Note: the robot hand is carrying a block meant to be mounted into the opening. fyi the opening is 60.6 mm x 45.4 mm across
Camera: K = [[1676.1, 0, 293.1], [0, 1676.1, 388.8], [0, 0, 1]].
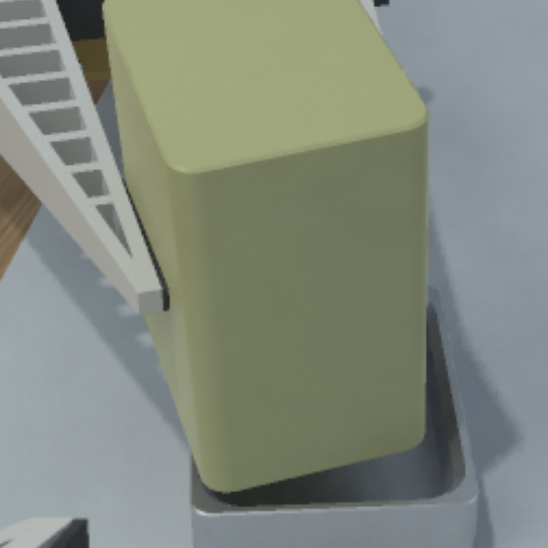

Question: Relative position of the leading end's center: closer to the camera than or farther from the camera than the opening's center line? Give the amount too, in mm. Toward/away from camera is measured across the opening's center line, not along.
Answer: farther, 0.1 mm

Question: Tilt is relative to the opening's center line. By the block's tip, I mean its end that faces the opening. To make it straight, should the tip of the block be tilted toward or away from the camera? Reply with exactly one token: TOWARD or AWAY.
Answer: TOWARD

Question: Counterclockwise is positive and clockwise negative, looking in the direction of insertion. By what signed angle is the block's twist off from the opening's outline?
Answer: +13°

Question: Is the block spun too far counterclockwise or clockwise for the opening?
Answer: Counterclockwise

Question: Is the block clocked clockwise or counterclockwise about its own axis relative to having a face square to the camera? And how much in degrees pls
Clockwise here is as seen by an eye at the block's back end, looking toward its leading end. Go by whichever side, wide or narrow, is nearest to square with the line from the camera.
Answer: counterclockwise, 13 degrees

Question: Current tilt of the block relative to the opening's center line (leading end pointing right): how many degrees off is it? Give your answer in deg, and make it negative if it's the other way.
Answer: 2

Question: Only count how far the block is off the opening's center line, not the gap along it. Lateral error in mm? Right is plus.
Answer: -9.0 mm

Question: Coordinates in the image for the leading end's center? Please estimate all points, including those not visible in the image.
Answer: [278, 371]

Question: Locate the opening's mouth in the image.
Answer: [324, 389]

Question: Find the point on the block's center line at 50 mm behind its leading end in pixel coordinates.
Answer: [264, 159]

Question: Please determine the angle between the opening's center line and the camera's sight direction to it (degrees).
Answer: 51 degrees

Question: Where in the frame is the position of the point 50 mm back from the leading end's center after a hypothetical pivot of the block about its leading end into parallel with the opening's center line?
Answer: [273, 150]

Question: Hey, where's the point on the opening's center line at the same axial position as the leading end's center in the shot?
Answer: [324, 371]

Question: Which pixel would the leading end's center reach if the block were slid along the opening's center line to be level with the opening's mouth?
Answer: [278, 389]

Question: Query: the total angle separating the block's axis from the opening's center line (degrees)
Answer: 4 degrees
